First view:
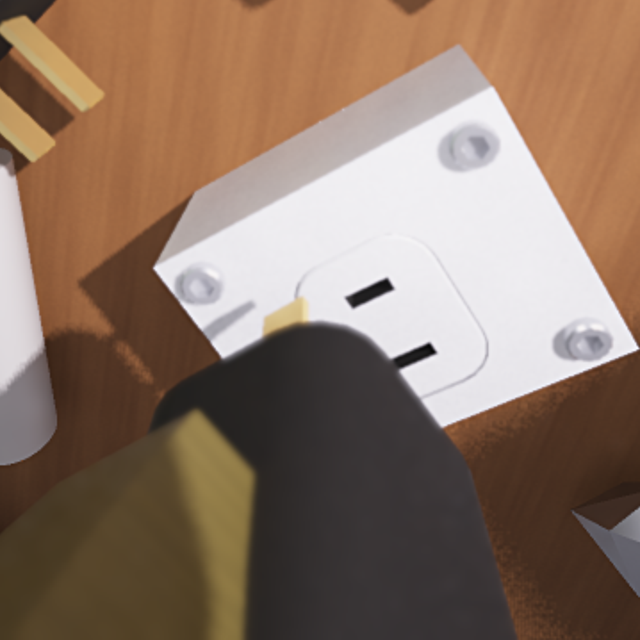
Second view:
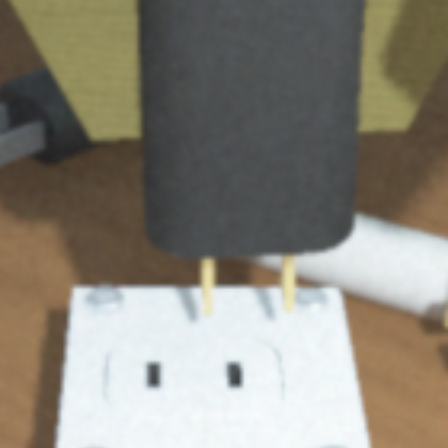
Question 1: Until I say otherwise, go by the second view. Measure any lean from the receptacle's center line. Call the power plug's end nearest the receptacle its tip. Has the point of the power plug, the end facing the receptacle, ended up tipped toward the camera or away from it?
Away from it
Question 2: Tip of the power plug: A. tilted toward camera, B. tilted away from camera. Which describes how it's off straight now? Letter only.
B
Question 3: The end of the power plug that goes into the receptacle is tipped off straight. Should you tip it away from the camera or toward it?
toward
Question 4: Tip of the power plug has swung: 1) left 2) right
2
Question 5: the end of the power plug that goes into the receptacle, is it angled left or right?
right
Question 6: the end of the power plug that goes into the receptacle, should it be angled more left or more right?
left
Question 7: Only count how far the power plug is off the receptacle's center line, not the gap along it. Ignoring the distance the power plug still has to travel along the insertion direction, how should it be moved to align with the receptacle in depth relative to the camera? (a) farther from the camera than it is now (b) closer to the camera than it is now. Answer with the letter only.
b
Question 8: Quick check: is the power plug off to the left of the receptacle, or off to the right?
It's off to the right.
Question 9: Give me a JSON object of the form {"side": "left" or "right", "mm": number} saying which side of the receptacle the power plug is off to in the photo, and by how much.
{"side": "right", "mm": 8.1}
